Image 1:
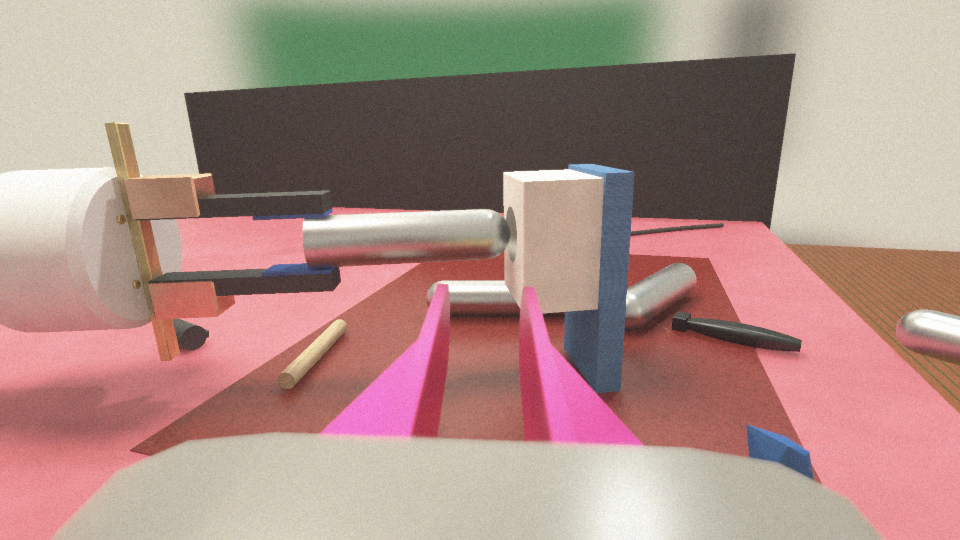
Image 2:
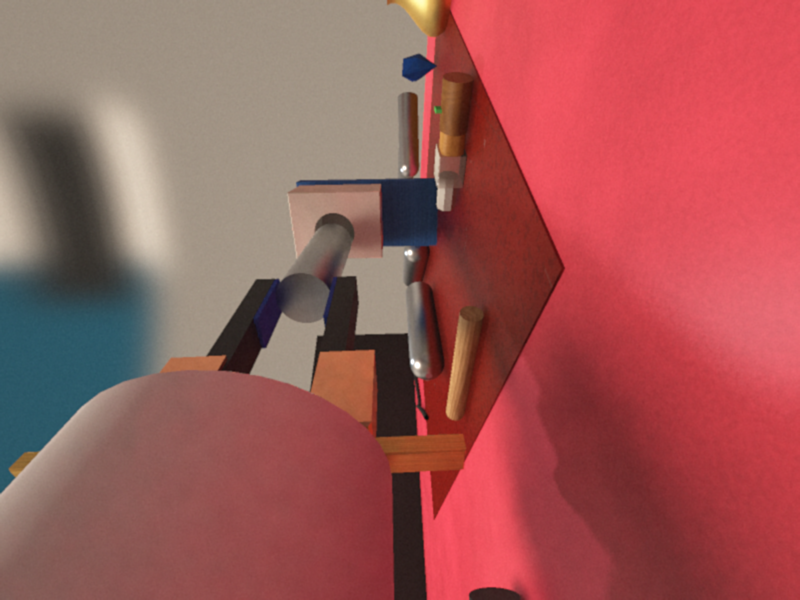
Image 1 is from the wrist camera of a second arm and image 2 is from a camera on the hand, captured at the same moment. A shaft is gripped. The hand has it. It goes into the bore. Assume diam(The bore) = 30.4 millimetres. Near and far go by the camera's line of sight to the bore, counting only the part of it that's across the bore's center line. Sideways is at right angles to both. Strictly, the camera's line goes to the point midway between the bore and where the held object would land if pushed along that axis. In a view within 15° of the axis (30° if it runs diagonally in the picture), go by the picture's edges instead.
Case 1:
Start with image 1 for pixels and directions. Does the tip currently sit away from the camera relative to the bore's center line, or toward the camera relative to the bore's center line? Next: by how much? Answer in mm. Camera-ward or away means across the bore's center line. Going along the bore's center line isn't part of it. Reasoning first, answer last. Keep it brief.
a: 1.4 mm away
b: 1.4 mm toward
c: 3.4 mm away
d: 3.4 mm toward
Image 1: tip at [509, 233], bore at [511, 234]
Image 2: tip at [335, 237], bore at [334, 232]
Let g be the gap along the axis, d the offset away from image 1's camera, and s the offset downward in image 1
s ≈ -0.6 mm
In image 1 it looks 0.9 mm out along the axis: 0.98 g + 0.2 d = 0.9
In image 2 it looks 2.0 mm across the axis (right is positive): 0.71 d + 0.71 s = 2.0
Solving: g = 0.2 mm, d = 3.4 mm
Final answer: c
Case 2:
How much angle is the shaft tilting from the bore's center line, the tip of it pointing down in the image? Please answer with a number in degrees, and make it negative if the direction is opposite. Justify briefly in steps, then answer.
Tip at [509, 233]
50 mm back along its center line: [418, 237]
If it were straight, that would be at [418, 238]
The difference has a component of 1.1 px up in the image
At about 1.85 px/mm, that's 1.1 / 1.85 = 0.6 mm
Its tail end leans asin(0.6 / 50) = 1° that way, so its tip points down in the image
Final answer: 1
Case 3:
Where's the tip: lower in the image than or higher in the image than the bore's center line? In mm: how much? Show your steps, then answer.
Tip at [509, 233], bore at [511, 234]
Gap along the axis ≈ 0.2 mm
Pushed straight in, it lands at [509, 233]
Its miss has a component of 1.1 px up in the image
Scale that way ≈ 1.82 px/mm
Offset = 1.1 / 1.82 = 0.6 mm
Final answer: higher, 0.6 mm
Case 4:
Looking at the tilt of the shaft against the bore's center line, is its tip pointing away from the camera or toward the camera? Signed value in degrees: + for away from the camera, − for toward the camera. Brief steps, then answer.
If it were straight, the shaft would be seen about 79° from end-on
It's seen about 80° from end-on
Its tail end leans 80 - 79 = 1° away from the camera, so its tip points toward the camera
Final answer: -1
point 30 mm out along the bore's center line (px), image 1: [456, 237]
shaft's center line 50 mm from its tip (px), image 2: [323, 259]
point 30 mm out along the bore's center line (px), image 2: [328, 244]
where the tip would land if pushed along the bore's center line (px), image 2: [335, 237]
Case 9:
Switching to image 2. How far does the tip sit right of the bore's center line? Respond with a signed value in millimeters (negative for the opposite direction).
2.0
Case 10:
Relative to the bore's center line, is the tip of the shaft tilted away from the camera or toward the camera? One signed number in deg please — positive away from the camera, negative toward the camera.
-1
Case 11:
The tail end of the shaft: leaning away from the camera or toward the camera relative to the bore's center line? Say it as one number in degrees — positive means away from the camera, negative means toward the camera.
1
